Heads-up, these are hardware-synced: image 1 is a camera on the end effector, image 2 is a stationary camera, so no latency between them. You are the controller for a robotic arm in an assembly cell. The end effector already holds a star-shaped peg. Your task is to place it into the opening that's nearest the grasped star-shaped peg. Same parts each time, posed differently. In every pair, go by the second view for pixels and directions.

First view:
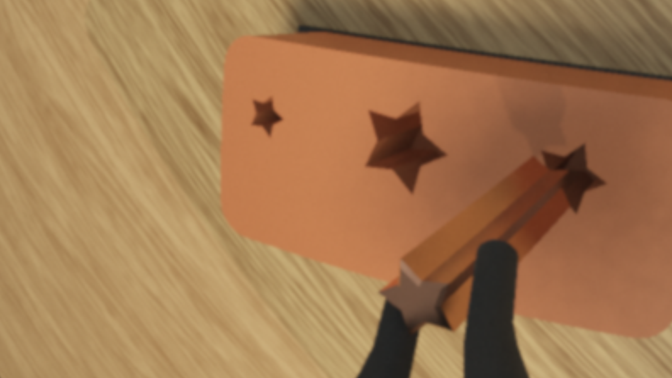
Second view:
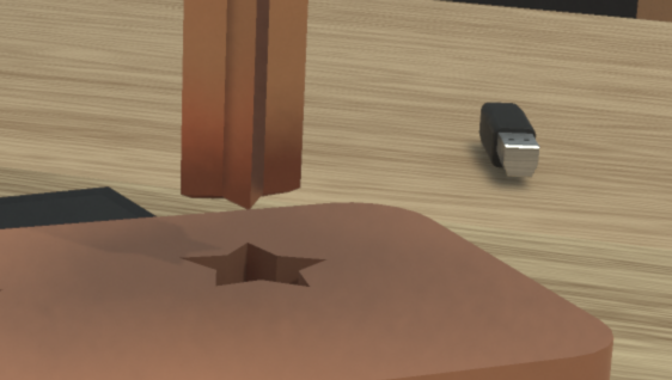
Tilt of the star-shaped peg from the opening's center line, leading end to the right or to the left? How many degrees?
Right, 1°
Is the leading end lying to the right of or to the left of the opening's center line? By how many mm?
Left, 3.1 mm
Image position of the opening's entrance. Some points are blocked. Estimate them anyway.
(256, 266)
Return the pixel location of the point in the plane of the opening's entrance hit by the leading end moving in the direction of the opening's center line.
(232, 268)
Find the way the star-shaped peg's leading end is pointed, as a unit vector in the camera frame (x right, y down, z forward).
[-0.06, 0.90, 0.43]

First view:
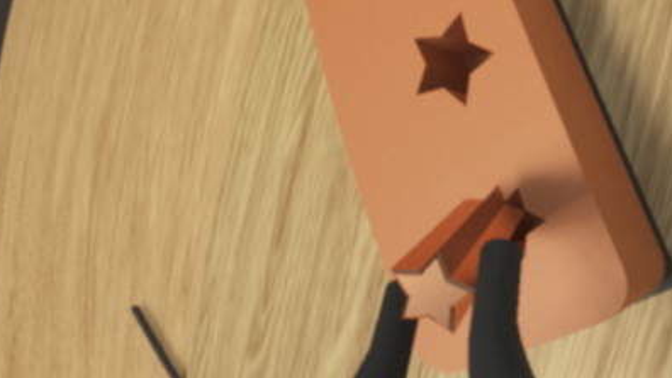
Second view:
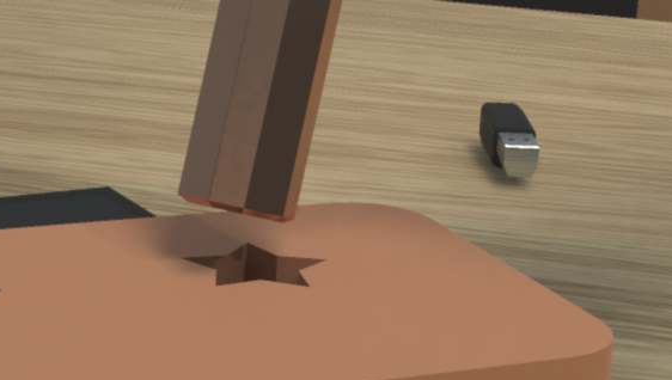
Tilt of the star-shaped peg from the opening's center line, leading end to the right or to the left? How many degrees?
Left, 10°
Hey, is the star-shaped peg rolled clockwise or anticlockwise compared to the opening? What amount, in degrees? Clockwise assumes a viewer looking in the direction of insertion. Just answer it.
0°
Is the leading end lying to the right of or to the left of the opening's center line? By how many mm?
Left, 2.8 mm
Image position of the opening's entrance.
(256, 266)
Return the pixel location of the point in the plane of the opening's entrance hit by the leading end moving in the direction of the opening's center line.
(235, 268)
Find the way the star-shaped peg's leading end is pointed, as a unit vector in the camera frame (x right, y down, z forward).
[-0.22, 0.98, 0.01]

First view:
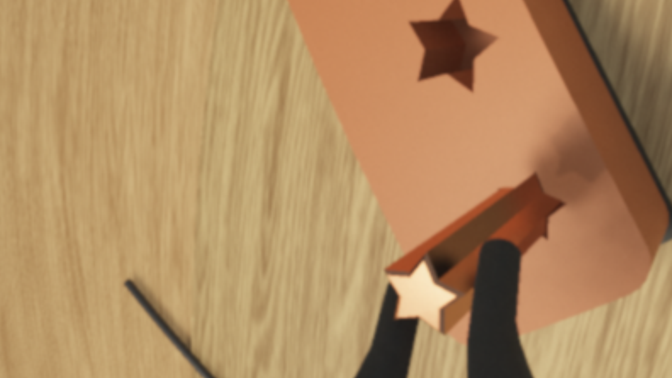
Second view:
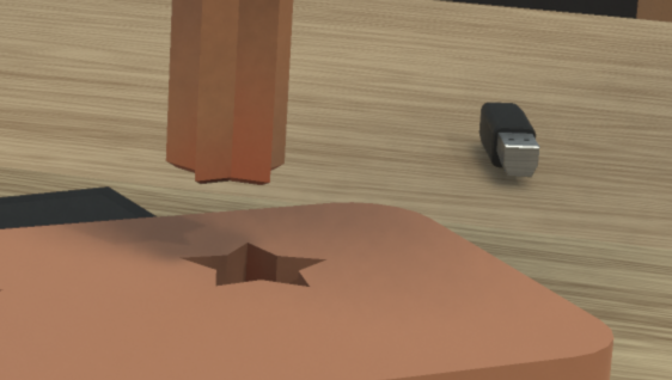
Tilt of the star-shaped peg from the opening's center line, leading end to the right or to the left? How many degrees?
0°
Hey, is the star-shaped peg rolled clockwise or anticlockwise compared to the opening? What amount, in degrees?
0°
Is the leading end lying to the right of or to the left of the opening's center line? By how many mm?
Left, 4.5 mm
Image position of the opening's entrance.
(256, 266)
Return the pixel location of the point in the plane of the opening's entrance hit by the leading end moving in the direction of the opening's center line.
(223, 255)
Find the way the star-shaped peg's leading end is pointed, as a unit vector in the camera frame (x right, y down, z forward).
[-0.07, 0.95, 0.31]

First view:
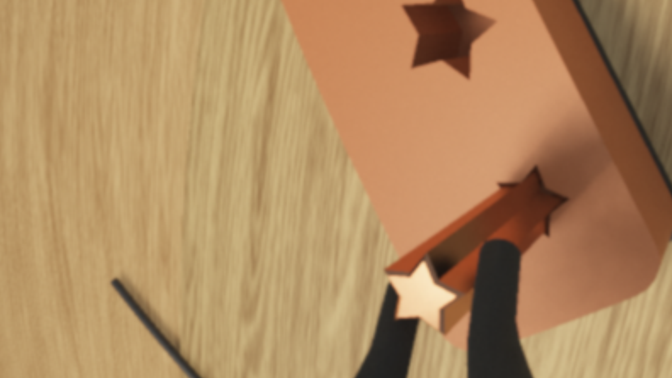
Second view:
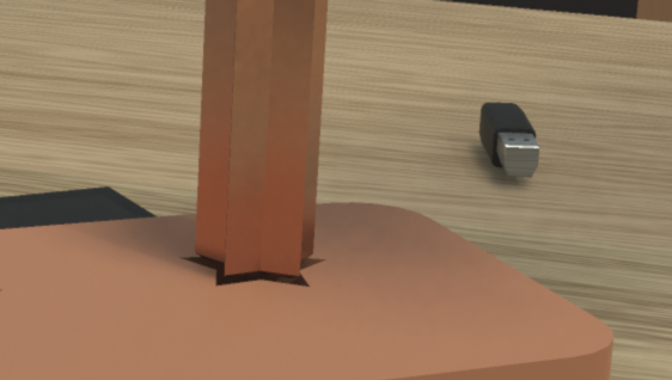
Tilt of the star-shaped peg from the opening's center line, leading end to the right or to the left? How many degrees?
0°
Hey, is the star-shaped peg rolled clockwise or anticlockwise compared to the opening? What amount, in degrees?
0°
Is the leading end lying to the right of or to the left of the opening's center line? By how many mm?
0.0 mm
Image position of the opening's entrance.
(256, 266)
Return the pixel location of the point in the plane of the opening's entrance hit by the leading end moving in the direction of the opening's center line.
(256, 266)
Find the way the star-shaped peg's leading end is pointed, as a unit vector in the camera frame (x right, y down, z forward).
[-0.07, 0.95, 0.31]

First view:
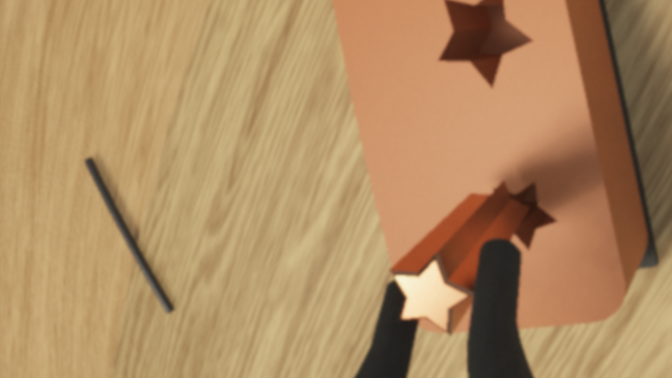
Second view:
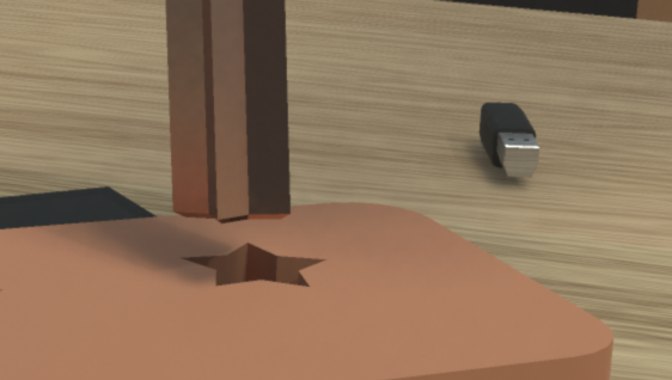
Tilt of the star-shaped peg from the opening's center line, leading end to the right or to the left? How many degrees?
Right, 4°
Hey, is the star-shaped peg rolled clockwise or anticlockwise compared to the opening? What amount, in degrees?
Anticlockwise, 13°
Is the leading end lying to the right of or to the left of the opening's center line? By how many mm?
Left, 2.8 mm
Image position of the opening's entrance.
(256, 266)
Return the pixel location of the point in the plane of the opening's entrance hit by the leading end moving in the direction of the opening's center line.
(234, 274)
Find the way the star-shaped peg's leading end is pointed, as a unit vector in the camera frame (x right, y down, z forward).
[0.01, 0.98, 0.18]

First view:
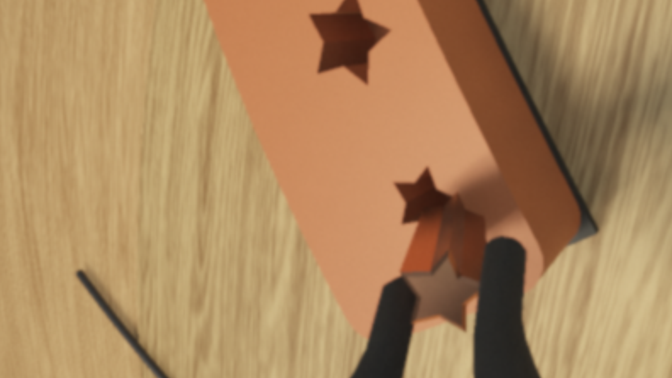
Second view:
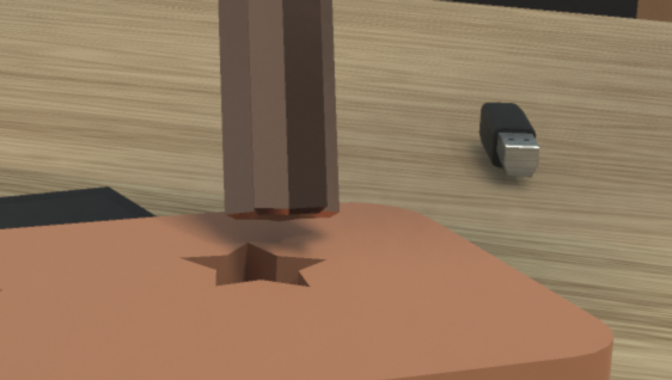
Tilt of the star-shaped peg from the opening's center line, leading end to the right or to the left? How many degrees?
Right, 5°
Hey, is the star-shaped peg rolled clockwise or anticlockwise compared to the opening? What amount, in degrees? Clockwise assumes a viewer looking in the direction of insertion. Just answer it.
0°
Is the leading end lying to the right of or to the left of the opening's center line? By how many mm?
Right, 3.6 mm
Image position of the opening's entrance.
(256, 266)
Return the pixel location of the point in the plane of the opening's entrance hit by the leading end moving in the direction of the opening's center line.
(283, 245)
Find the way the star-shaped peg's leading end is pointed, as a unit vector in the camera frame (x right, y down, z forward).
[0.04, 1.00, -0.06]
